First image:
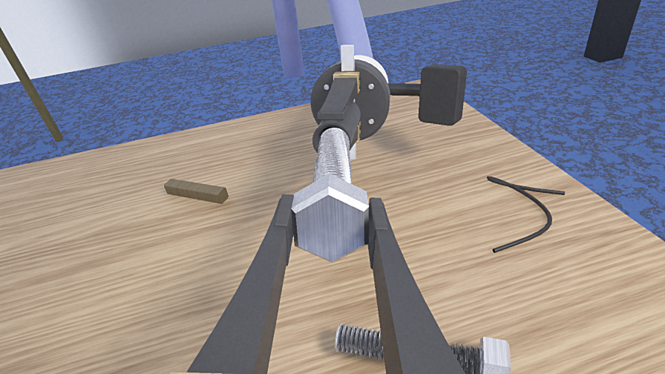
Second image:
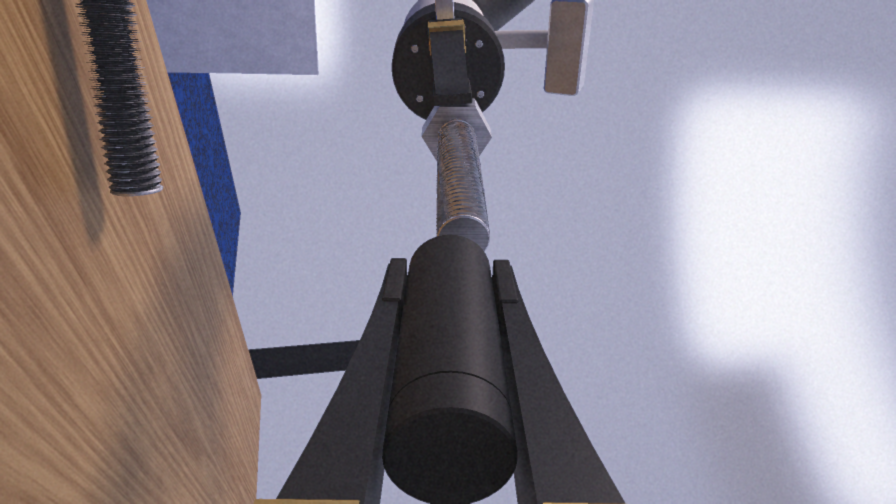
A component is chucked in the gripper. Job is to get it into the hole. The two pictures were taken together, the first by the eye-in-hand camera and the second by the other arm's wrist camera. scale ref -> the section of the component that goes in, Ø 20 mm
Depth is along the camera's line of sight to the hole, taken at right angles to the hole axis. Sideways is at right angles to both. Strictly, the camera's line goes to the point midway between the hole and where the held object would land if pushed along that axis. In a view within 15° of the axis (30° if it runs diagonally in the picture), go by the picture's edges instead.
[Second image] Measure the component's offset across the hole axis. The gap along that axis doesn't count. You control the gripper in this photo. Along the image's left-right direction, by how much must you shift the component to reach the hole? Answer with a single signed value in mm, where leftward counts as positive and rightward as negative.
+5.2 mm

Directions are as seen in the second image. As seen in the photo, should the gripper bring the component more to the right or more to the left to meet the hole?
It should bring it more to the left.

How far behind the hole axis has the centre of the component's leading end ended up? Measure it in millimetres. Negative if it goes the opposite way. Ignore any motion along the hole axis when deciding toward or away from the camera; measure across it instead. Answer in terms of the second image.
-4.3

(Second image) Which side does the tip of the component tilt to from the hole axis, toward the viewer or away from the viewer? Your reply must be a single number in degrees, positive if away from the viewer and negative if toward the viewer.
+8
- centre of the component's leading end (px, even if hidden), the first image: x=334, y=141
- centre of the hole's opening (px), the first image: x=331, y=141
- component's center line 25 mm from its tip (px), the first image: x=333, y=154
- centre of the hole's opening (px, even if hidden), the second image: x=449, y=271
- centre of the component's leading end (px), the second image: x=463, y=239
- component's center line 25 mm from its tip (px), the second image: x=461, y=205
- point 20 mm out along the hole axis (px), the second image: x=449, y=245
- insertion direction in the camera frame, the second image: [0.00, 0.44, -0.90]
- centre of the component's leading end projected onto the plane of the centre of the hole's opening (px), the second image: x=464, y=259
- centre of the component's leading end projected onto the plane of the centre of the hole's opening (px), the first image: x=337, y=134
